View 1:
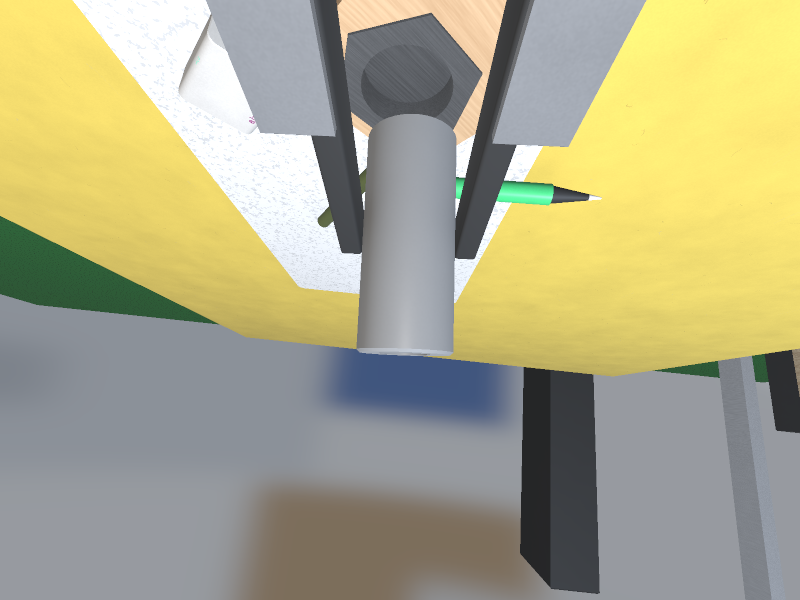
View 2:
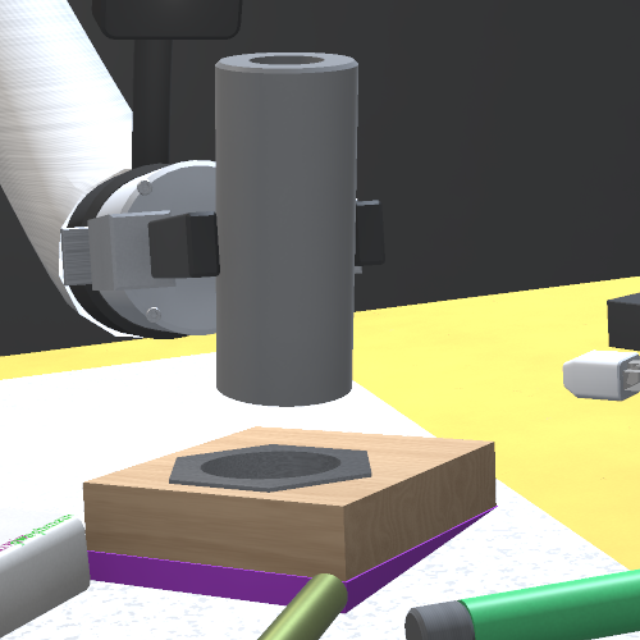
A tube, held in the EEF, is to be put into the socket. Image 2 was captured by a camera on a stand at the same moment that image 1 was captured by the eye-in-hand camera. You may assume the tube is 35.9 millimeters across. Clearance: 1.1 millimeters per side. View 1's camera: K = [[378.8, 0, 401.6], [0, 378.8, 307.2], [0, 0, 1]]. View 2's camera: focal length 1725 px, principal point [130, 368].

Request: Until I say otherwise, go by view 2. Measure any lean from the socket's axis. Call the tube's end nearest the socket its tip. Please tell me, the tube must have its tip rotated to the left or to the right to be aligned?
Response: To the right.
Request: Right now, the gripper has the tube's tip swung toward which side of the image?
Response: Left
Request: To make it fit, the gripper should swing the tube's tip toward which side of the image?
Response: Right
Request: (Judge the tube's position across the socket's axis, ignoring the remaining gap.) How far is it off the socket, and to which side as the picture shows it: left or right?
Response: 4.5 mm to the right
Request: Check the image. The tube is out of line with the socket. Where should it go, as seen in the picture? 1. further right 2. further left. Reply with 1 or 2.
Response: 2
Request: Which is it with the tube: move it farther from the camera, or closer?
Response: Move it farther from the camera, 4.7 mm.
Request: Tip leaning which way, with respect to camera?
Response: Away from the camera.
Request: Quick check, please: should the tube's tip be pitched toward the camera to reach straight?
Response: Yes
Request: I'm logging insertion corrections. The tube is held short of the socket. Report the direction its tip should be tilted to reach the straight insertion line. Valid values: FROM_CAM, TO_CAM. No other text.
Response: TO_CAM
